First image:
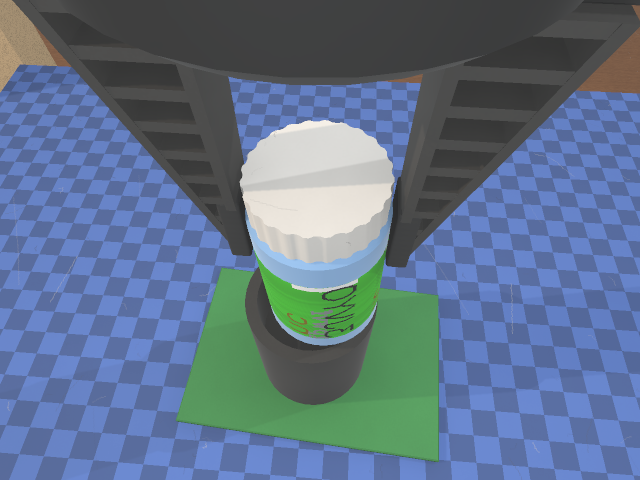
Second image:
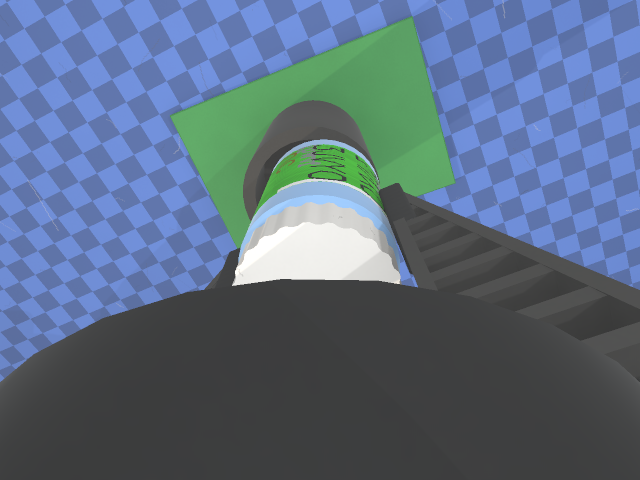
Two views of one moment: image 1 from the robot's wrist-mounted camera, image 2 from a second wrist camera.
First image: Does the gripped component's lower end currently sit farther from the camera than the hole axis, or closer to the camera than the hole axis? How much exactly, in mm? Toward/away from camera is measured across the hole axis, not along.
closer, 0.6 mm
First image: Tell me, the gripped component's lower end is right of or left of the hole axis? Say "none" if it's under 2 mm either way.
right
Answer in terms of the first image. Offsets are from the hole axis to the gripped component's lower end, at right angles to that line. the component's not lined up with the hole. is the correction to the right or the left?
to the left
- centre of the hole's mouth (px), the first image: [311, 297]
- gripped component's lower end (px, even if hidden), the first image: [323, 295]
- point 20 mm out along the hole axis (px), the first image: [310, 274]
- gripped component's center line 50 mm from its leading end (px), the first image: [319, 225]
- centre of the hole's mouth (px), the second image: [311, 195]
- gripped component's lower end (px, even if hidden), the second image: [323, 193]
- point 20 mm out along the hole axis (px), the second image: [310, 214]
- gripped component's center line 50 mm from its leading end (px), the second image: [320, 253]
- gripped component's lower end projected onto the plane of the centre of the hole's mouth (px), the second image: [323, 191]
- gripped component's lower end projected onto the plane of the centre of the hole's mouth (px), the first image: [323, 298]
